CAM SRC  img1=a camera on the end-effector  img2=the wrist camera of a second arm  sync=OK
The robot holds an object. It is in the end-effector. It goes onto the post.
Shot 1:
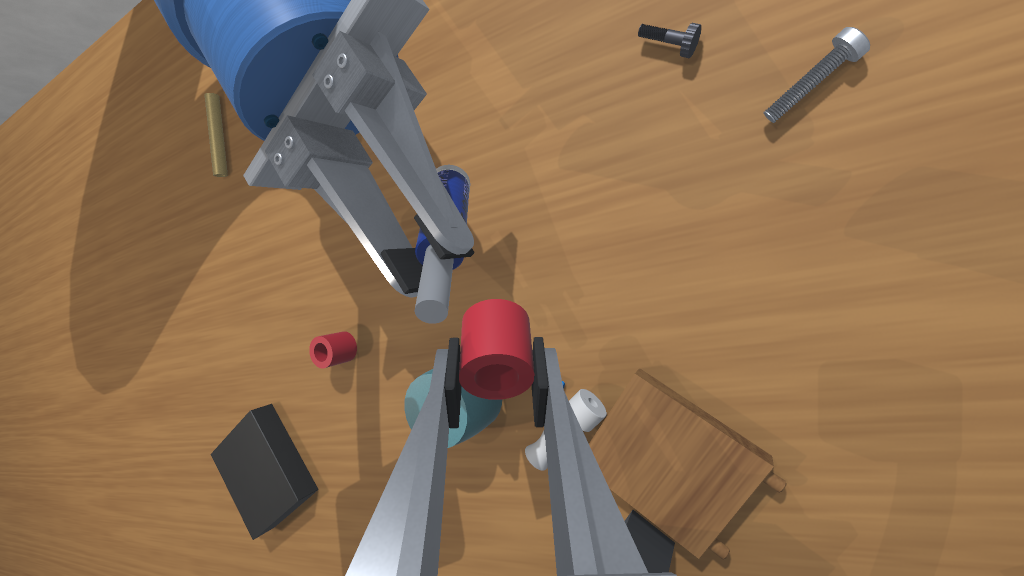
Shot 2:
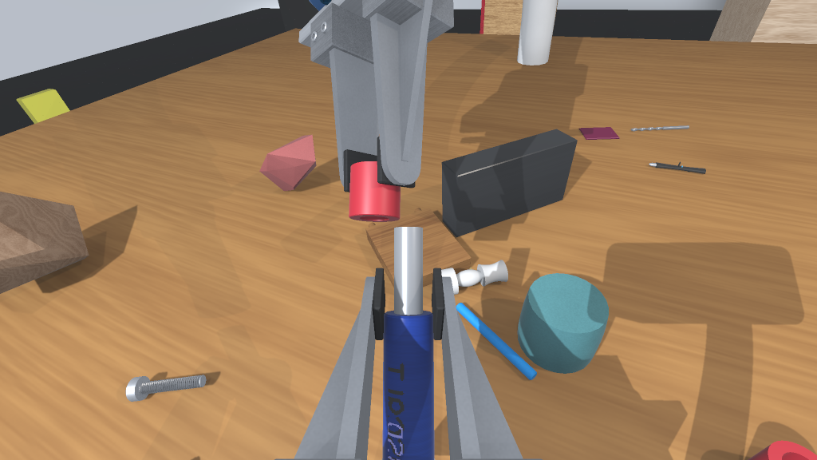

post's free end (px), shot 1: (431, 311)
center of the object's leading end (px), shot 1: (495, 322)
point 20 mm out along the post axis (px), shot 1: (423, 366)
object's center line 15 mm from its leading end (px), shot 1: (496, 365)
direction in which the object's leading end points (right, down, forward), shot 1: [-0.04, -0.68, 0.74]
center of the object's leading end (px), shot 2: (374, 218)
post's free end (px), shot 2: (408, 227)
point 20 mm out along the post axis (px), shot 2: (408, 169)
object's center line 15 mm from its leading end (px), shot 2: (375, 179)
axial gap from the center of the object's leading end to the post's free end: 4.7 mm
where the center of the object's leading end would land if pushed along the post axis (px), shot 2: (374, 231)
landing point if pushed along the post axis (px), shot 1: (495, 310)

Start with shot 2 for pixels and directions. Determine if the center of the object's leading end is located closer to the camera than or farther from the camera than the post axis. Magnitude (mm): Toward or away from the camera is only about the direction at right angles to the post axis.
farther, 14.2 mm
